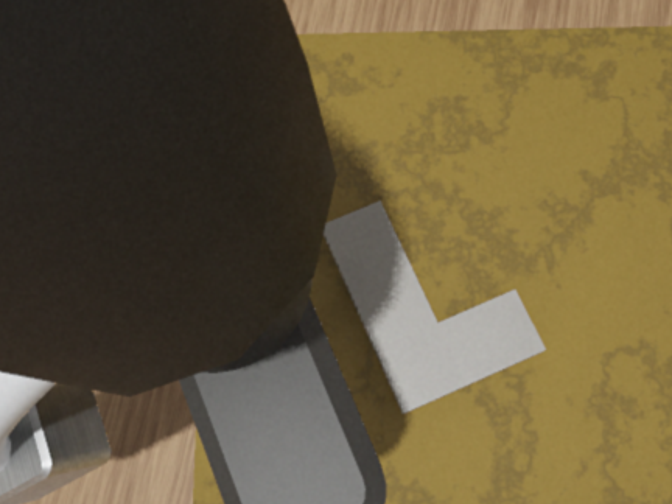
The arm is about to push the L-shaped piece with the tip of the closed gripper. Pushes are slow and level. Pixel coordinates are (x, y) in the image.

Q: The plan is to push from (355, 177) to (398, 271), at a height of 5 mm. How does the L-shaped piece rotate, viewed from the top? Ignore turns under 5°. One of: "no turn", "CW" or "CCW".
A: no turn
